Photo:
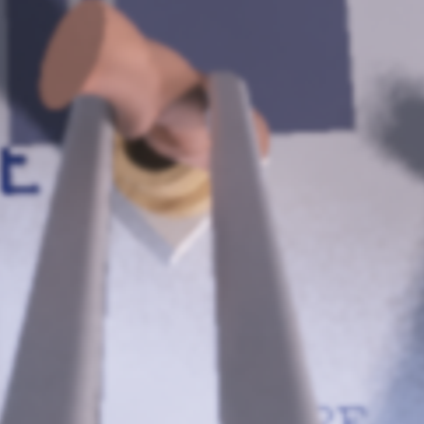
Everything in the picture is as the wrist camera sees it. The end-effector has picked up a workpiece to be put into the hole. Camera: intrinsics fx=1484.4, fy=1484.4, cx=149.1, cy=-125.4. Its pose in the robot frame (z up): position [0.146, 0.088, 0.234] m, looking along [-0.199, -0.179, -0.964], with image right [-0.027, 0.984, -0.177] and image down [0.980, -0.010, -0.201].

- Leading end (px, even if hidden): (233, 141)
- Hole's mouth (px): (154, 133)
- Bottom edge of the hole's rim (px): (154, 171)
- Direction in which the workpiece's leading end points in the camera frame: [0.22, 0.26, 0.94]

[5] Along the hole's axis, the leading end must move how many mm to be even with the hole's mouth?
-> Can't tell exactly when looking along the axis: about 0 to 14 mm. A look from the side would help.
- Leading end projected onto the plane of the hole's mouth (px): (236, 148)
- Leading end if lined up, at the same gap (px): (148, 125)
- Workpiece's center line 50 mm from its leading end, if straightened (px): (209, 81)

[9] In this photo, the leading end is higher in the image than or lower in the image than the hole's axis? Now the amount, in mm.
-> Lower, 2.1 mm

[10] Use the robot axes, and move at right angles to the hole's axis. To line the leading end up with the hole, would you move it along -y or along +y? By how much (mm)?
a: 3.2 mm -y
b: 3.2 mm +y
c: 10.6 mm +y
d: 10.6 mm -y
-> d

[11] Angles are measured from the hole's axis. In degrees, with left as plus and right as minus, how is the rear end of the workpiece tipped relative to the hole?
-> +7°

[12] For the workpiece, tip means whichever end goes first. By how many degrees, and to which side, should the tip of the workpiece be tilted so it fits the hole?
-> 7° to the left

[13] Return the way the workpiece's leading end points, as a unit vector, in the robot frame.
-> [0.07, 0.05, -1.00]

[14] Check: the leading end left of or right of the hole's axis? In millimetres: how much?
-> Right, 10.6 mm
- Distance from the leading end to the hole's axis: 10.8 mm
